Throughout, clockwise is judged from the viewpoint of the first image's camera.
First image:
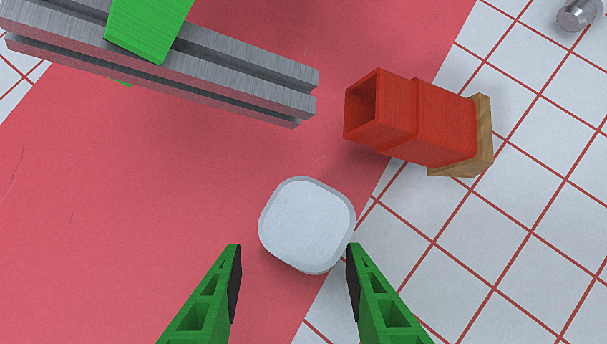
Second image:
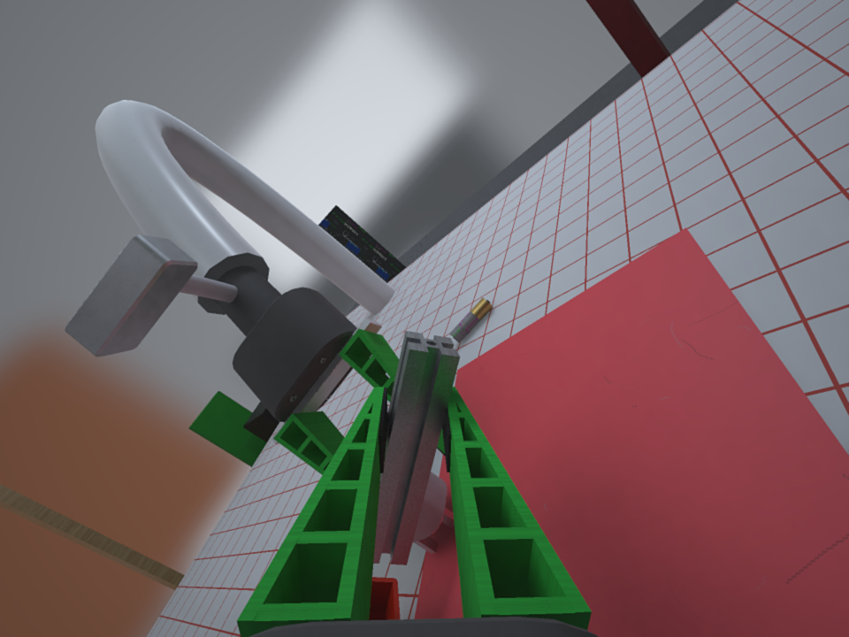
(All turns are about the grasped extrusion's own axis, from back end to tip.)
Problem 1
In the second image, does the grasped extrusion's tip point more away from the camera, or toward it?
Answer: away

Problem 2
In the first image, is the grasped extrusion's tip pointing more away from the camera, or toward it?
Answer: away

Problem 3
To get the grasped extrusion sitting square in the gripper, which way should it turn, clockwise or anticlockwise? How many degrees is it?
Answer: clockwise, 5.6°

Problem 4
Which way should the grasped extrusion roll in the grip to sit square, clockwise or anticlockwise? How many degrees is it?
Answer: clockwise, 5.6°
